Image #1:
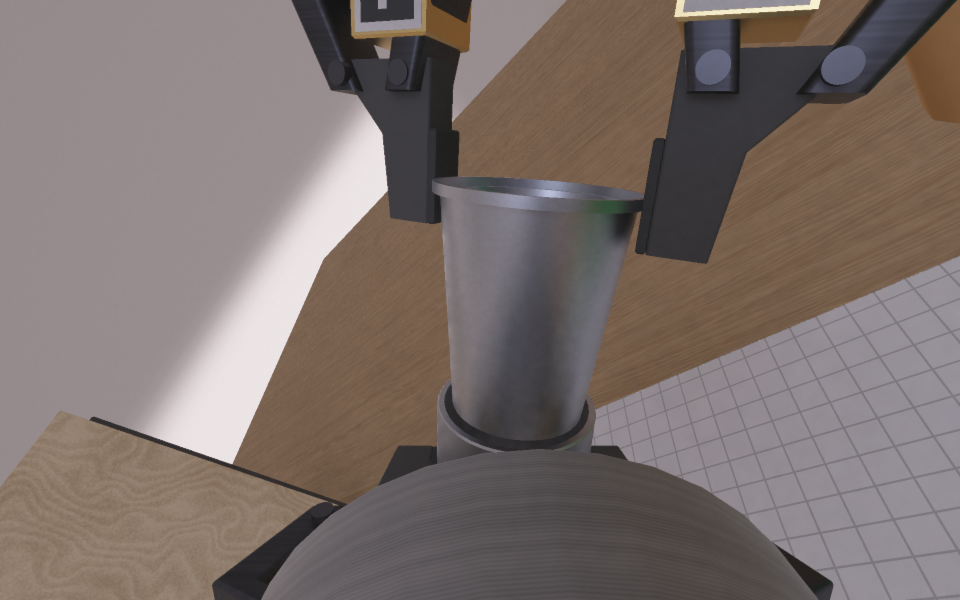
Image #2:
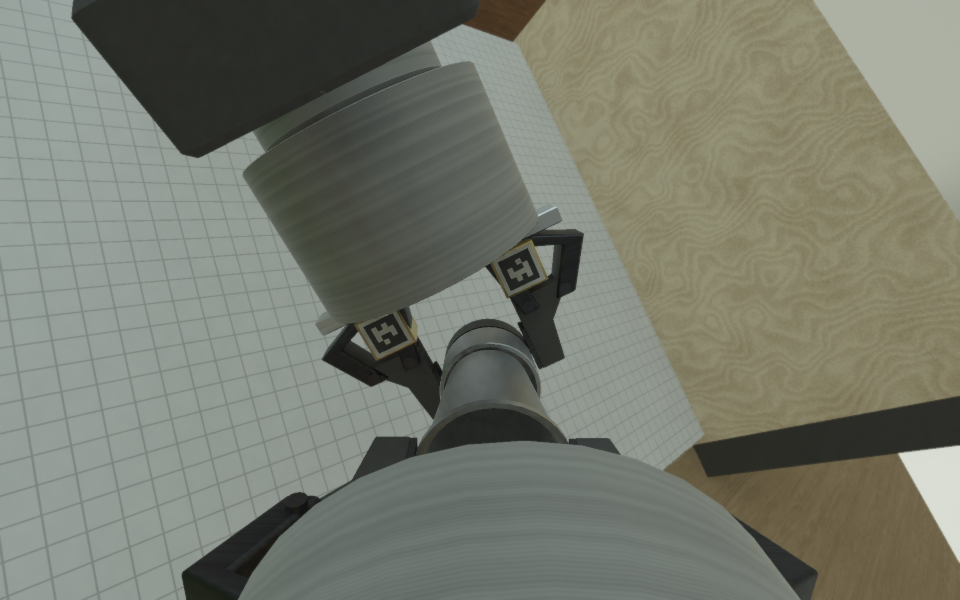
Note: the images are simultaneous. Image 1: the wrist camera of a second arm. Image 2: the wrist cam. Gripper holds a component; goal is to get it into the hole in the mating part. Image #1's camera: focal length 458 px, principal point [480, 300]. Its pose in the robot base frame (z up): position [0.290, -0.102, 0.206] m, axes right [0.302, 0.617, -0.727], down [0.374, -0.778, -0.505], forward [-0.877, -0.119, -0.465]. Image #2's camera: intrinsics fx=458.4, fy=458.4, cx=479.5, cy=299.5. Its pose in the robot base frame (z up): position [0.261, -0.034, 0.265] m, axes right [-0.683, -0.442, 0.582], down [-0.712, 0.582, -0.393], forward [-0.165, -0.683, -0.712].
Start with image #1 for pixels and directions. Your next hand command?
Swing the component's back end 4° toward the camera, pivoting on its tip. Move the component 2 mm away from the camera. Then guide it straight in.

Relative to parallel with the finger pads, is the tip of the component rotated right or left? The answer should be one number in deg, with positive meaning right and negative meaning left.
-1
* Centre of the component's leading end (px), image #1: [516, 401]
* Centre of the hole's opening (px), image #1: [515, 400]
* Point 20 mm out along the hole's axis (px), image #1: [521, 322]
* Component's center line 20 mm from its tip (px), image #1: [525, 319]
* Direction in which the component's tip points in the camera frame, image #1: [-0.07, 0.94, 0.32]
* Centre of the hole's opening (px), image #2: [490, 391]
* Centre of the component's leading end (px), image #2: [488, 387]
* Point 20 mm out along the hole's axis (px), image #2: [492, 418]
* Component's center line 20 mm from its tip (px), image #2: [490, 418]
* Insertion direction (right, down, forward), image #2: [-0.01, -0.21, 0.98]
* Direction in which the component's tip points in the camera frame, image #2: [-0.01, -0.28, 0.96]
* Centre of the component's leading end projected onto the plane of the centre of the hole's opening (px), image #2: [488, 386]
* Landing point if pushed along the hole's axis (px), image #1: [516, 405]

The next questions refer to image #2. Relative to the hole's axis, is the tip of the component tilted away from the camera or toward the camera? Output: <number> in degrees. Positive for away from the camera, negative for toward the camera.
-4

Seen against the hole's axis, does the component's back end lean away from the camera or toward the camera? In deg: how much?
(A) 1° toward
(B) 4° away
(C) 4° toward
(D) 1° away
B
